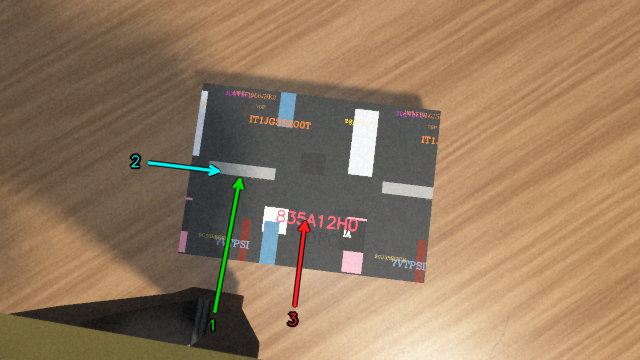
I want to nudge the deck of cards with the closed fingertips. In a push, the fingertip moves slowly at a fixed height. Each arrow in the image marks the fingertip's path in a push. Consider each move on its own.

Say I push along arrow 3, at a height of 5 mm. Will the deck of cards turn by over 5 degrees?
No

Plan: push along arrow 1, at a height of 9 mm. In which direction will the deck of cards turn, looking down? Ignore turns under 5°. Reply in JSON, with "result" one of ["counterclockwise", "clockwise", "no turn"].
{"result": "clockwise"}
